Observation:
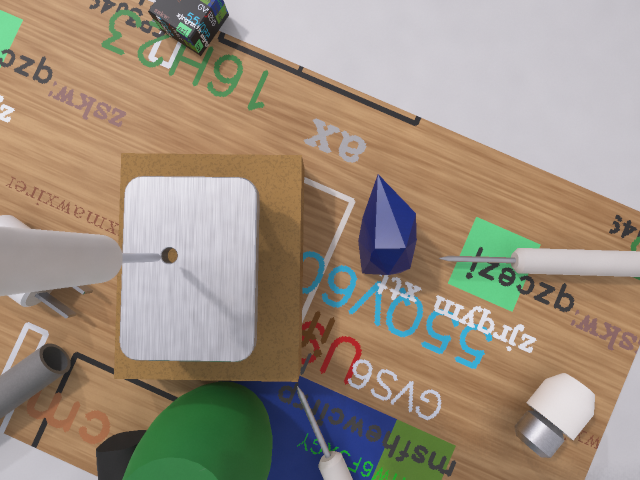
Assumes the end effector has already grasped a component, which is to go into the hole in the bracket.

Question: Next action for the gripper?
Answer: It's lined up and straight, so slide it straight in.

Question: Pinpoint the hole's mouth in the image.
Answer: (169, 255)

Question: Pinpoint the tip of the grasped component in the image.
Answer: (161, 257)

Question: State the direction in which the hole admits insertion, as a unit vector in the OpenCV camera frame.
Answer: [0.01, 0.04, 1.00]

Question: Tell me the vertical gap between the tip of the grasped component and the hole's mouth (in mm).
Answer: 6.2 mm

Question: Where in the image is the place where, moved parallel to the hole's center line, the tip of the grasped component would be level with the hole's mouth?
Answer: (169, 257)
